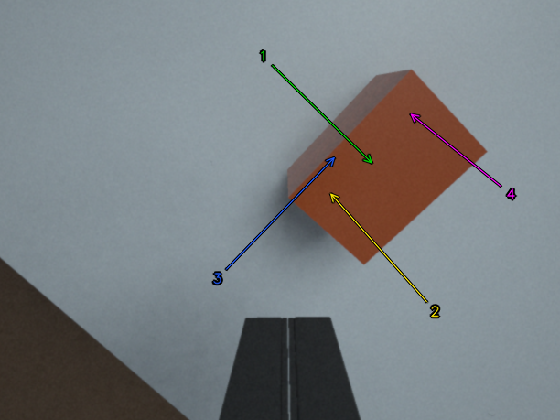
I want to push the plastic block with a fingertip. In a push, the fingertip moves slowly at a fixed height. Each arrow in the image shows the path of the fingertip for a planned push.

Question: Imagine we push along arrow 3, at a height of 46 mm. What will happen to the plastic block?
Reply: It slides, and turns clockwise by about 25° (seen from above).
